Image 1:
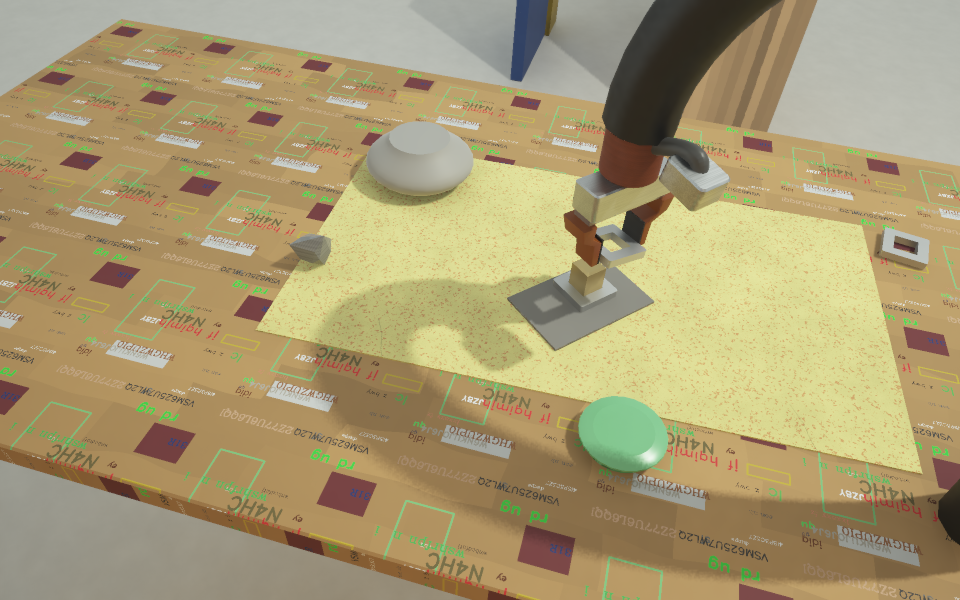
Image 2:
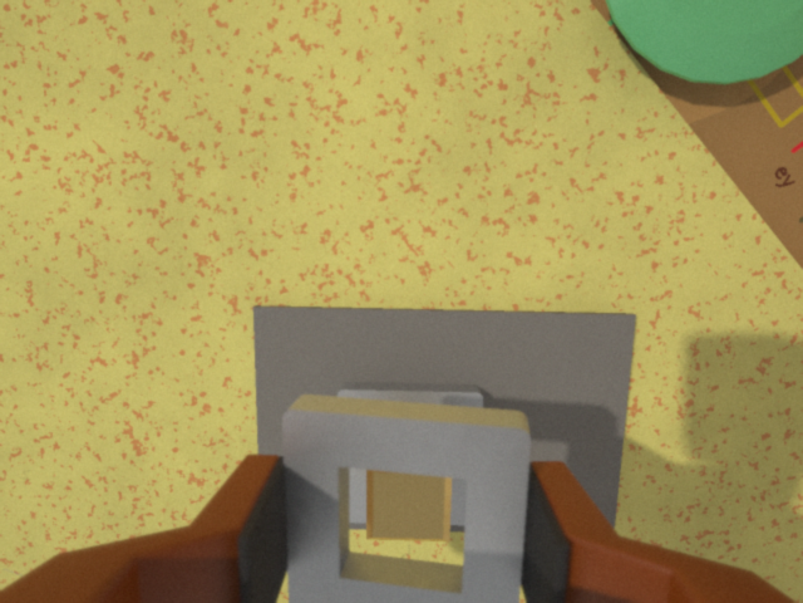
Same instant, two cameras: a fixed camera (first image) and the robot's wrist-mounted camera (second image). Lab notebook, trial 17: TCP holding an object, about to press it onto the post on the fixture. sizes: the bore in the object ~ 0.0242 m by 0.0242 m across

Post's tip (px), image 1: (589, 263)
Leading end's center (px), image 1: (609, 249)
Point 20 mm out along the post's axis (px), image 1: (593, 247)
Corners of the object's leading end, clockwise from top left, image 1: (574, 240), (611, 230), (644, 257), (607, 269)
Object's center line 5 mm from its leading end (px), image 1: (611, 244)
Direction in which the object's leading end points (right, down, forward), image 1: [-0.15, 0.77, 0.62]
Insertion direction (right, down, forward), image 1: [-0.04, 0.71, 0.71]
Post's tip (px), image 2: (408, 506)
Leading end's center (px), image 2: (406, 506)
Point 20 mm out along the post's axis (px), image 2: (408, 553)
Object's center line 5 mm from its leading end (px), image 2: (403, 521)
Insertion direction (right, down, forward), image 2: [0.01, -0.18, 0.98]
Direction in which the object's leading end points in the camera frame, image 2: [0.16, -0.21, 0.96]
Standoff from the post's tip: 33 mm
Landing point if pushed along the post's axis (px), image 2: (407, 438)
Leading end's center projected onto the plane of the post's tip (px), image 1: (603, 275)
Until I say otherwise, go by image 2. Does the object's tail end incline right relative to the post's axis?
No
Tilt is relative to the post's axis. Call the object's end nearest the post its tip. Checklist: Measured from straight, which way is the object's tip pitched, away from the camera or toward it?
The tip is pitched 2° toward the camera.
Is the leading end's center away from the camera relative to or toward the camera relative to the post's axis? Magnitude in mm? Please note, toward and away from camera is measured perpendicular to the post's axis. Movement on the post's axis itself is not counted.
20 mm toward
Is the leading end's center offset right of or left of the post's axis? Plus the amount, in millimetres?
0 mm
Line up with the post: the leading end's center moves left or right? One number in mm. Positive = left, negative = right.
0
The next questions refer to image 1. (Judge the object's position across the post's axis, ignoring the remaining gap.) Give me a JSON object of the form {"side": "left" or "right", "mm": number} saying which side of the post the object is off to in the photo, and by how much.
{"side": "right", "mm": 15}
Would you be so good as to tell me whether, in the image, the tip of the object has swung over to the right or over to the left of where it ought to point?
It has swung 4° over to the left.
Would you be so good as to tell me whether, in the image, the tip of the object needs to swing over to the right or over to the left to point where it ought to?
It needs to swing 4° over to the right.
